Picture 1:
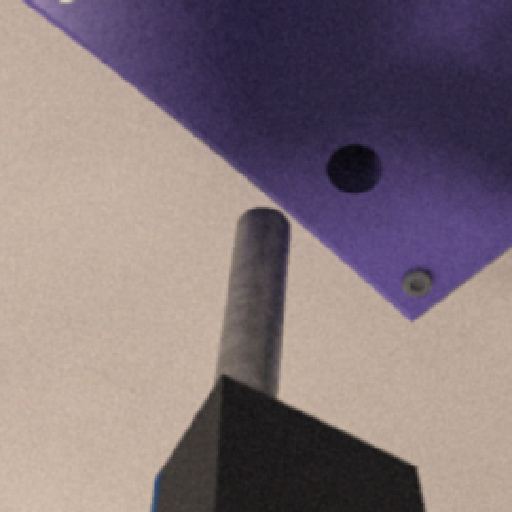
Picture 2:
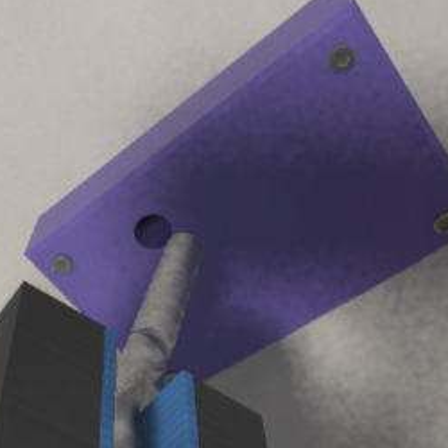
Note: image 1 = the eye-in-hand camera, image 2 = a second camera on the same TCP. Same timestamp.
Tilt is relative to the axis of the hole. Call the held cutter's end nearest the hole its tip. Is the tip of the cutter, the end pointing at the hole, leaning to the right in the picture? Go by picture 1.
Yes
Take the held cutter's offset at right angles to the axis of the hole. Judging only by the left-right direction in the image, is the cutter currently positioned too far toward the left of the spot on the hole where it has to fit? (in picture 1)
Yes
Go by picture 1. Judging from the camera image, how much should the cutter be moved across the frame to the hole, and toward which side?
10.3 mm toward the right
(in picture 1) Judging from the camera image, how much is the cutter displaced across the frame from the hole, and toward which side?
10.3 mm toward the left
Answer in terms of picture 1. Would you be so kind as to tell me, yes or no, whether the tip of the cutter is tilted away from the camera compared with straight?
No
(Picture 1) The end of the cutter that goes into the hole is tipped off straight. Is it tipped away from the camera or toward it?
toward
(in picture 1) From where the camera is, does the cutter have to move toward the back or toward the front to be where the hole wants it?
back
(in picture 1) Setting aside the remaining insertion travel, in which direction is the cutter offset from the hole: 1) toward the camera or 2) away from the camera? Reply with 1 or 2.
1
